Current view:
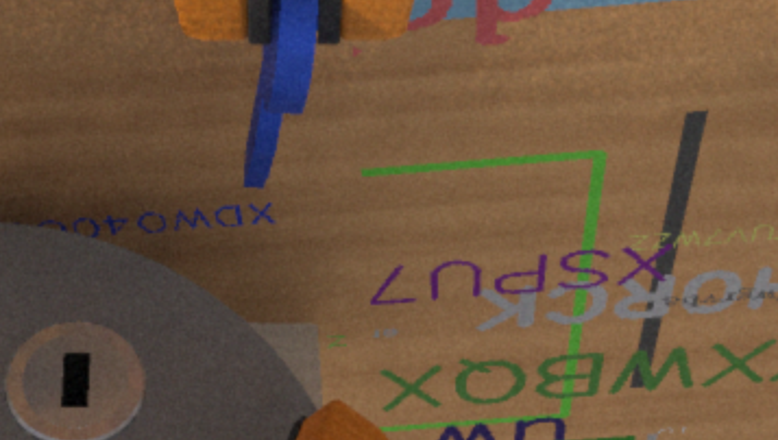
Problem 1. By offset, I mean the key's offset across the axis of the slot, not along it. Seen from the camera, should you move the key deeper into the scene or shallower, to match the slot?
Shallower
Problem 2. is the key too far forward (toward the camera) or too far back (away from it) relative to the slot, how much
too far back, 25.5 mm
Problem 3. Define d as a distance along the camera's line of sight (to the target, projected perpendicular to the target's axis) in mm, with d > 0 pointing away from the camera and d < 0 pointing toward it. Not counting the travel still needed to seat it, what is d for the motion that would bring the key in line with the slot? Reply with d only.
-25.5
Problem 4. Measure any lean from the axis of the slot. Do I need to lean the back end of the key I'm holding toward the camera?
No.
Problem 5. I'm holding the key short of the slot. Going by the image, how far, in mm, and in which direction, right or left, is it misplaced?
19.8 mm, right
